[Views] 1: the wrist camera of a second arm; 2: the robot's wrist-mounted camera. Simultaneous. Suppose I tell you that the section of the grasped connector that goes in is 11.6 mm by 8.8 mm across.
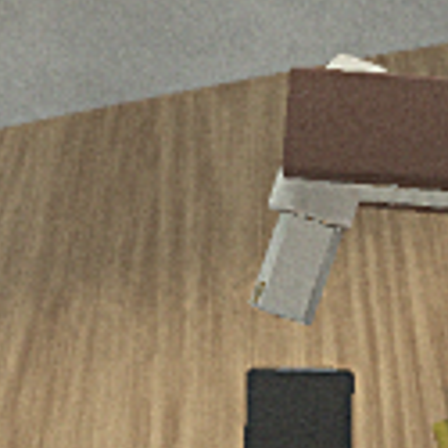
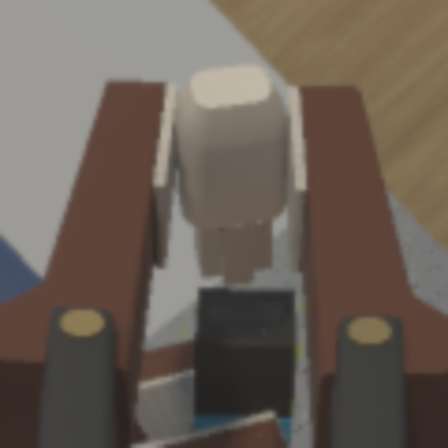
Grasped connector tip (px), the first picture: (273, 314)
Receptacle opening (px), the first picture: (300, 368)
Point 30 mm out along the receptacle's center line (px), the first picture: (305, 172)
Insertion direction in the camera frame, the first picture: [-0.02, 1.00, -0.08]
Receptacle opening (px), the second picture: (246, 314)
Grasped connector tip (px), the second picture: (232, 259)
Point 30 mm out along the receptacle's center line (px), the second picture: (252, 157)
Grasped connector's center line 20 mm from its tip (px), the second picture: (231, 178)
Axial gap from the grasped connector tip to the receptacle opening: 8.2 mm
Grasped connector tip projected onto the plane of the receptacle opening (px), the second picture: (231, 299)
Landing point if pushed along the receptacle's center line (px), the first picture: (272, 368)

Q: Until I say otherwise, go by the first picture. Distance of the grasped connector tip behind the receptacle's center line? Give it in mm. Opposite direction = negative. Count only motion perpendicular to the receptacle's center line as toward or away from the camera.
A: -2.4

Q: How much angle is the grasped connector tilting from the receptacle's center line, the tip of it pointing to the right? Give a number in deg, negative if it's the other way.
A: -18

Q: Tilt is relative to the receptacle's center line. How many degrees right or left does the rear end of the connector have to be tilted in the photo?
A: 18° left.

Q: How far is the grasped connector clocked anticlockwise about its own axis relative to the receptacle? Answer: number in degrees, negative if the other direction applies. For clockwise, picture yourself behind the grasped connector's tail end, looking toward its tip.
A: 11

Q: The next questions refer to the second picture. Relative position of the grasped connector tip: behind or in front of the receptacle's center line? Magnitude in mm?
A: 4.2 mm behind
